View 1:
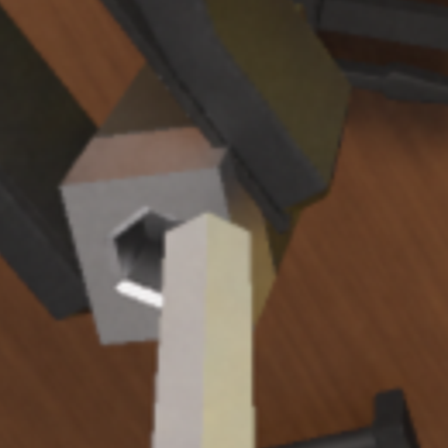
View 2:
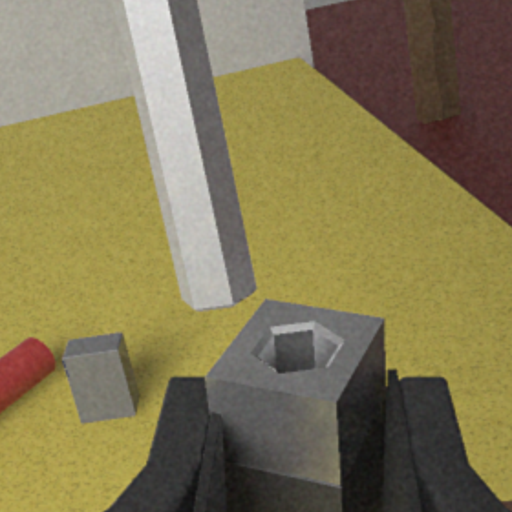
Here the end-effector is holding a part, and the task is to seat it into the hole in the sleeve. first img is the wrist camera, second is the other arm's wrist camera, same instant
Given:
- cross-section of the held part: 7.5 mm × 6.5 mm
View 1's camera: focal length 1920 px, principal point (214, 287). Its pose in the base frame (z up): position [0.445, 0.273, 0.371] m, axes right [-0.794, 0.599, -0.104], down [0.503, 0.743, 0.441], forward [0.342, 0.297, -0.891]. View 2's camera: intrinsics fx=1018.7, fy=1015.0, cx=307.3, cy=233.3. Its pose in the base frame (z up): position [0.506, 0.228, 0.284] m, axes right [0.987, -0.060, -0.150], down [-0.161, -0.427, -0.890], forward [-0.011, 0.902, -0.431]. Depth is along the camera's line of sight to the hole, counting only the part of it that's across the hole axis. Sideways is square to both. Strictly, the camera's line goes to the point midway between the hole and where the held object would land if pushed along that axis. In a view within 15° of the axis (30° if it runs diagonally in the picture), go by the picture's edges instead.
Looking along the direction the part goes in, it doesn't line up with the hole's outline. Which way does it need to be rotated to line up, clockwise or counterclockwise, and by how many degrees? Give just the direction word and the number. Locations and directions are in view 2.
counterclockwise 12
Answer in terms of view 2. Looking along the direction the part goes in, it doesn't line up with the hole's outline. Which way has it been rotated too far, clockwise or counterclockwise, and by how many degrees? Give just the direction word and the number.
clockwise 12
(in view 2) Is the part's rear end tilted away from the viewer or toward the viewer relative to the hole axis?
Away
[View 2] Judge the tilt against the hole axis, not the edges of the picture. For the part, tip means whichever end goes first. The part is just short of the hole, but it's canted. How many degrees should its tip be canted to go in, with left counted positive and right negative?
+6°
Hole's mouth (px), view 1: (157, 258)
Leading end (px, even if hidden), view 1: (208, 251)
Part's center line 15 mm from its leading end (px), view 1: (206, 358)
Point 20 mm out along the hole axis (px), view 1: (94, 376)
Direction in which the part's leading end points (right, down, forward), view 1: [0.01, -0.53, 0.85]
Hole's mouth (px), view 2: (297, 346)
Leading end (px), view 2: (220, 298)
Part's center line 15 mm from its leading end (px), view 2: (187, 149)
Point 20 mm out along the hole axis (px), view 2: (284, 165)
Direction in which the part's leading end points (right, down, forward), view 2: [0.18, 0.94, 0.31]
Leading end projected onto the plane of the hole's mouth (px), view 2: (226, 352)
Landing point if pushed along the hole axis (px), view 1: (225, 216)
